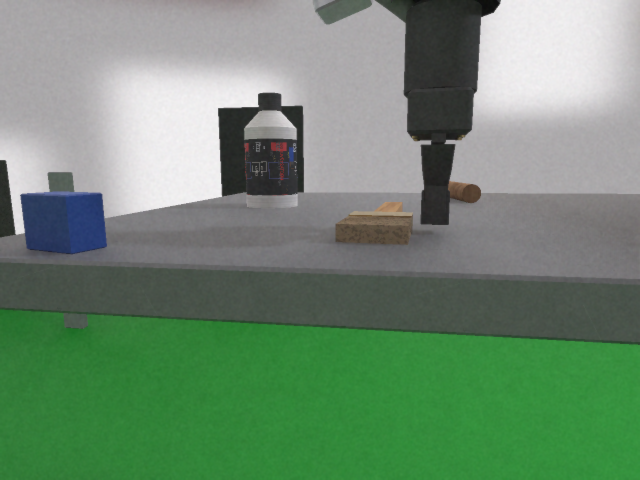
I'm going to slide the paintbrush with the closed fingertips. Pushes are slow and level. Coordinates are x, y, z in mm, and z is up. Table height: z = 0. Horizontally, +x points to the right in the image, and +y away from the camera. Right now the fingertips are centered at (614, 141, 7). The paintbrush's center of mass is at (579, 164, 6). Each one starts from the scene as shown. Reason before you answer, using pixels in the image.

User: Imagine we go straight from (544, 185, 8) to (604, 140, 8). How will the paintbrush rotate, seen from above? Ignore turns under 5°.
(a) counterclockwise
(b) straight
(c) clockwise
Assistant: Center of mass: (383, 220)
Path: (338, 214) to (421, 221)
Looking along the push, its line passes 4 mm right of the center of mass.
That leaves almost no lever to turn it.
Answer: b

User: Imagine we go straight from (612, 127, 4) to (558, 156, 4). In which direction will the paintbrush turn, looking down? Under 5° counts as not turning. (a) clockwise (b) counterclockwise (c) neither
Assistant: Center of mass: (383, 220)
Path: (437, 229) to (358, 224)
Looking along the push, its line passes 17 mm left of the center of mass.
Pushing on the left turns it clockwise.
Answer: a

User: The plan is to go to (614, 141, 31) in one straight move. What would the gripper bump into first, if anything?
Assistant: Path of the gripper's tip: (434, 223) to (435, 190)
Height above the table: 7 mm to 31 mm
Nothing is in the way.
Answer: Nothing

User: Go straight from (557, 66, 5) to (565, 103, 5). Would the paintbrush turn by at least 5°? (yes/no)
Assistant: Center of mass: (383, 220)
Path: (369, 243) to (375, 233)
Looking along the push, its line passes 1 mm left of the center of mass.
That leaves almost no lever to turn it.
Answer: no

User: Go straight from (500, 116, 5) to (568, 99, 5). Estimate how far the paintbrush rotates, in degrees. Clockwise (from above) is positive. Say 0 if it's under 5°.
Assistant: Center of mass: (383, 220)
Path: (278, 231) to (380, 235)
Looking along the push, its line passes 66 mm right of the center of mass.
Pushing on the right turns it counterclockwise.
Answer: -20
